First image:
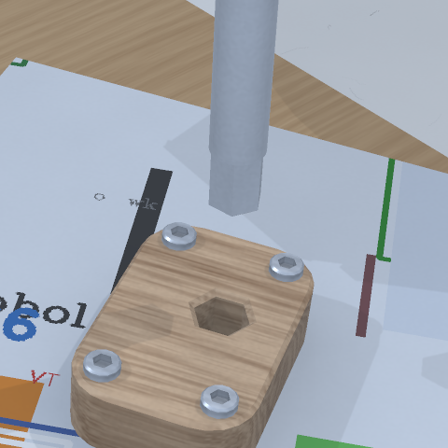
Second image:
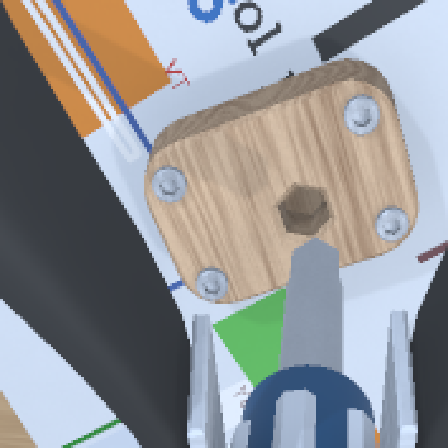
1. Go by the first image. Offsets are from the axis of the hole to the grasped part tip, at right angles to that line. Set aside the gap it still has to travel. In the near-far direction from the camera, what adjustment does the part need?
Move it nearer the camera.
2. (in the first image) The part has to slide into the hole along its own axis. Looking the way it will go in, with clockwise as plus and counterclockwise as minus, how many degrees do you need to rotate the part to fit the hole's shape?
-17.9°
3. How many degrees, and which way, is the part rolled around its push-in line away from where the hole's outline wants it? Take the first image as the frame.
17.9° clockwise.
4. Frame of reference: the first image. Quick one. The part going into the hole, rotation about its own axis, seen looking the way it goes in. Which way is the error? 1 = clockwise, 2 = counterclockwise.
1
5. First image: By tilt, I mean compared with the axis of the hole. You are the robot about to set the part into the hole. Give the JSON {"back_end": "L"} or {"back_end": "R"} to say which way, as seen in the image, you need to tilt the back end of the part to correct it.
{"back_end": "R"}
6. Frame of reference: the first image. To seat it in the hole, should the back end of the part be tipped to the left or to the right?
right
